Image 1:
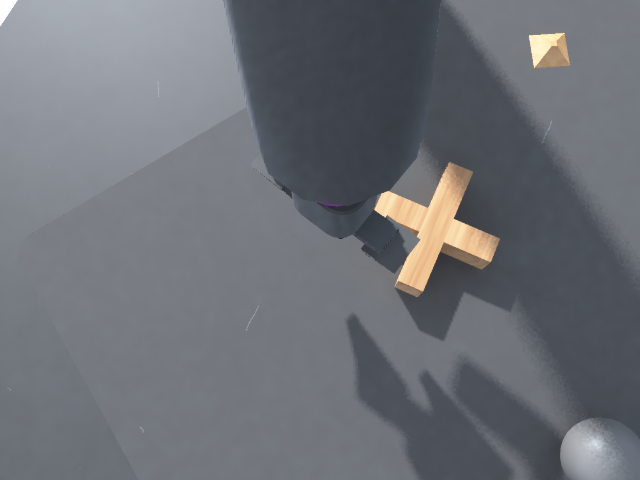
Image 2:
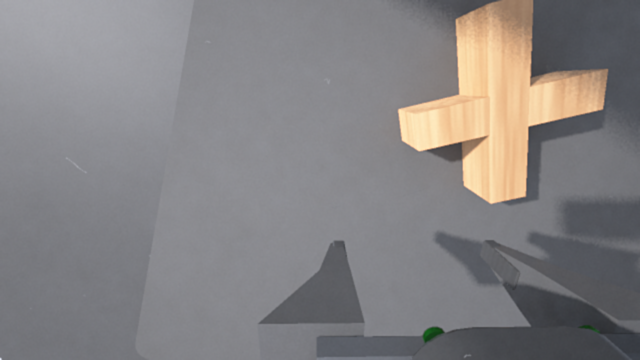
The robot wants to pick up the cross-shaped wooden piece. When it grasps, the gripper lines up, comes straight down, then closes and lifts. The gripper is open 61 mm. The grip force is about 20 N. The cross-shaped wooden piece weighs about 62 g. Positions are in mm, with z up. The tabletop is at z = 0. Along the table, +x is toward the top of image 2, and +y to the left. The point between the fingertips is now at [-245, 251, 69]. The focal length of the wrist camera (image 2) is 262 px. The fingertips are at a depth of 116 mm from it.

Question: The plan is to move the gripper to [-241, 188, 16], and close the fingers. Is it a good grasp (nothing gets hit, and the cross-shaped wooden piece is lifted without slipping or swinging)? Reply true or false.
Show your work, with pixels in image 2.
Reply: Open fingertips: [435, 192] and [531, 193]
Their height above the table: 16 mm
Way in: clear.
The fingers overlap it by 13 mm from their tips.
Width at the pads: 19 mm
Once gripped, the pads press on it about 5° from head-on.
Weight: about 62 g
Center of mass: [491, 109], 51 mm horizontally from the middle of where it's gripped
The pads can hold that.
Answer: true
